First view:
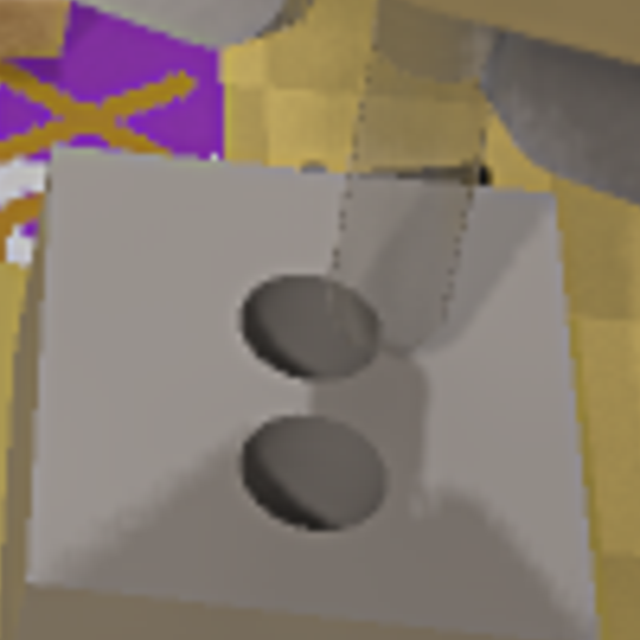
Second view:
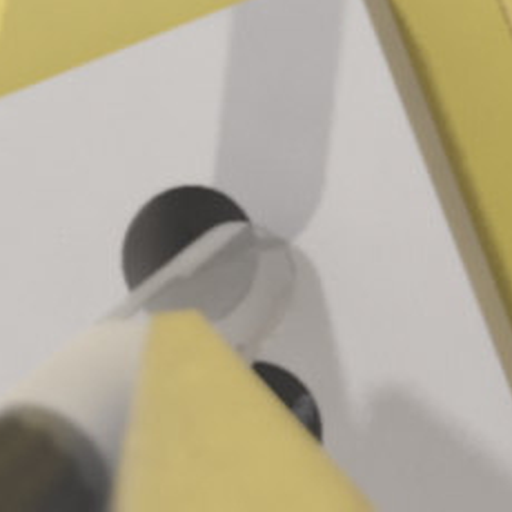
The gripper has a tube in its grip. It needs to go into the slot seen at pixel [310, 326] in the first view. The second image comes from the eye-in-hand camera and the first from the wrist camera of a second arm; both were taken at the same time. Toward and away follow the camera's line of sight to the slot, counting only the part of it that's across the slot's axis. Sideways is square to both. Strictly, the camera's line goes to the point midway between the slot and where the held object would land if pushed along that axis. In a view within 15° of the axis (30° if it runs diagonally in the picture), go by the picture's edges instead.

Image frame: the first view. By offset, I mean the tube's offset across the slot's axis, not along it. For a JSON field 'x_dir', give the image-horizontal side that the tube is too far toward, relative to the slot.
right
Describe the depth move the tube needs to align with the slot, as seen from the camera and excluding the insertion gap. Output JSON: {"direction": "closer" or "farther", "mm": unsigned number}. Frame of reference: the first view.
{"direction": "farther", "mm": 1.1}
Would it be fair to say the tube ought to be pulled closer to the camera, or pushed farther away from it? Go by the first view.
pushed
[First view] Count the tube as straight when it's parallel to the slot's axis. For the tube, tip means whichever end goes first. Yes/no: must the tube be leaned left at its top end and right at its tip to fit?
no
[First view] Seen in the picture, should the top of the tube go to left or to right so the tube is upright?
right
